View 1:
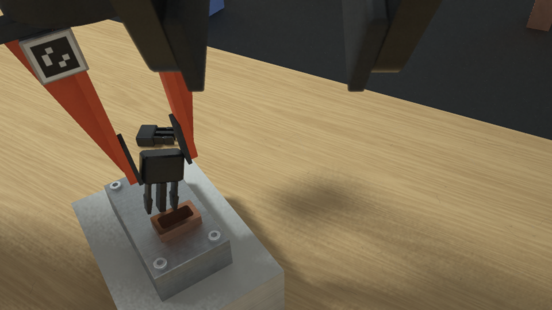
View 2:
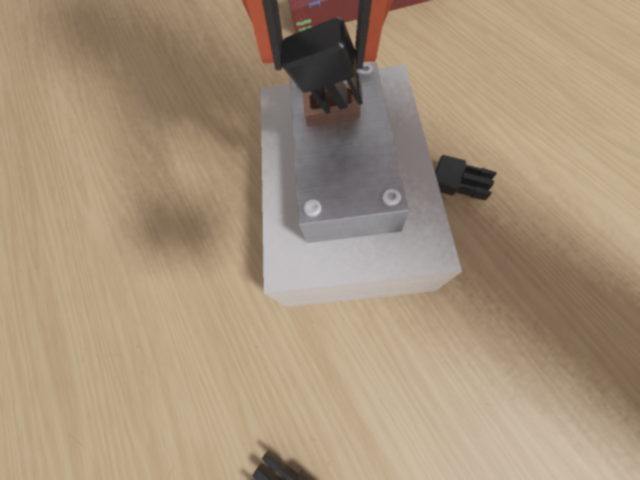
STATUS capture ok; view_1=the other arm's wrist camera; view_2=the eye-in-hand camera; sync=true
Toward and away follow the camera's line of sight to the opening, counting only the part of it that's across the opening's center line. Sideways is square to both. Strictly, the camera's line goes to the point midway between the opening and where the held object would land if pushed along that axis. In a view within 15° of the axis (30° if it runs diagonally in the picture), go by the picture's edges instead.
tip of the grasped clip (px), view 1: (160, 209)
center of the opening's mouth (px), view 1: (175, 216)
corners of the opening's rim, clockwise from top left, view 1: (156, 218), (187, 204), (194, 214), (163, 229)
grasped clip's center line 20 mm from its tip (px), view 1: (161, 172)
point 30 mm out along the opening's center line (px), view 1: (164, 172)
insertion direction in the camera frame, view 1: [0.02, 0.76, 0.65]
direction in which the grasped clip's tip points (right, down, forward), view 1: [-0.11, 0.93, 0.35]
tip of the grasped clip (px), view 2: (343, 99)
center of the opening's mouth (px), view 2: (330, 98)
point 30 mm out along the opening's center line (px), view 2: (322, 18)
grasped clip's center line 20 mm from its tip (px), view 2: (323, 65)
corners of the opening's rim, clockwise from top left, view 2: (308, 94), (350, 87), (353, 103), (310, 110)
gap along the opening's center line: 4 mm
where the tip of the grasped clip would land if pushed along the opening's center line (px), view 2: (344, 107)
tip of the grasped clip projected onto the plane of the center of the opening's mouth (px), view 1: (162, 213)

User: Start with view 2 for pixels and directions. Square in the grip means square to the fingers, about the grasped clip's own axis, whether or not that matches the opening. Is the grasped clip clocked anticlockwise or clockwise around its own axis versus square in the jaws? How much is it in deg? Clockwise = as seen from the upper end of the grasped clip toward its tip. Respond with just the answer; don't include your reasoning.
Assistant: 3° anticlockwise

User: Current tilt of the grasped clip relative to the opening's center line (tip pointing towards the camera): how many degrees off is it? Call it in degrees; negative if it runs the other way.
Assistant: -14

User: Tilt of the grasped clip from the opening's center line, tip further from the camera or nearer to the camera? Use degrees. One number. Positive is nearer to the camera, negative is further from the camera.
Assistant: -14

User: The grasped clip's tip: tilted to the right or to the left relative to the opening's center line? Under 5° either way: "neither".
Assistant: right

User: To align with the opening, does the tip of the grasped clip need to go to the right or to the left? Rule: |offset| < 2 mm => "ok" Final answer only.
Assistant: left

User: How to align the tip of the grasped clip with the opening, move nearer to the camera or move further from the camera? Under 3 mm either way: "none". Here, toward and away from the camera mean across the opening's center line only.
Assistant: further

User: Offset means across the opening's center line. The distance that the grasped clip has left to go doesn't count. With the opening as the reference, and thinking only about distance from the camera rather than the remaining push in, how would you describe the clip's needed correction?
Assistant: Further from the camera

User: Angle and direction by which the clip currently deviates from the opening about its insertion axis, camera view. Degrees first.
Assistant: 6° clockwise

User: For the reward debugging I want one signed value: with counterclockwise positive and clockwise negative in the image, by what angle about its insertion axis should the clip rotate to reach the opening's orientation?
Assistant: 6°

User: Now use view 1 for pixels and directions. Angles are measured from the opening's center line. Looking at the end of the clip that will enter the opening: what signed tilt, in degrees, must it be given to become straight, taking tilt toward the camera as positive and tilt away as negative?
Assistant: -16°

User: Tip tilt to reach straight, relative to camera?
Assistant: 16° away from the camera.
